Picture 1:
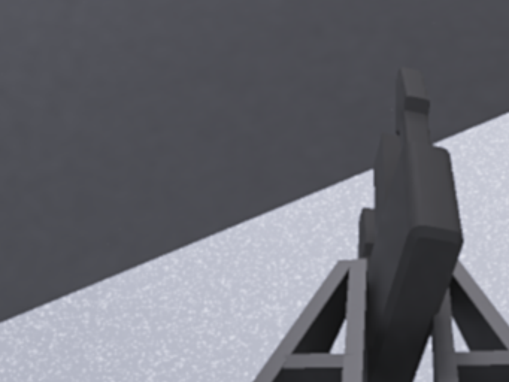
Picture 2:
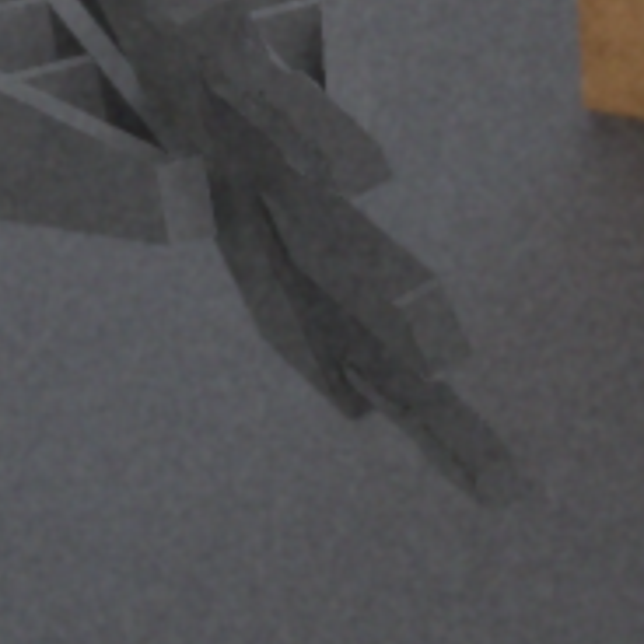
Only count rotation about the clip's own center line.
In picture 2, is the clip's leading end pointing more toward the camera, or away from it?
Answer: Toward
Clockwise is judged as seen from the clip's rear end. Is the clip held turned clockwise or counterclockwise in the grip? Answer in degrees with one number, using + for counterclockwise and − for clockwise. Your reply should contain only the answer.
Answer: -14.8
